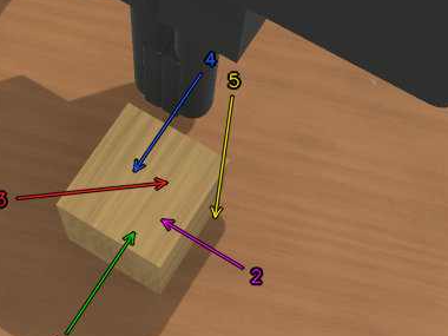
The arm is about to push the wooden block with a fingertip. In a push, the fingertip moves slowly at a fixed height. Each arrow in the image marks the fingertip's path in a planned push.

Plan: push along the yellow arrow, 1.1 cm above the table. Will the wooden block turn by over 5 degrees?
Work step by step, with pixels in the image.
The push goes from (232, 96) to (215, 217).
In the image, it goes mostly down.
The center of mass is at (144, 201). Projected to the push's height, it's at (145, 207).
The push's line passes right of the center of mass.
Pushing down, right of the center of mass, turns it clockwise.
Answer: Yes
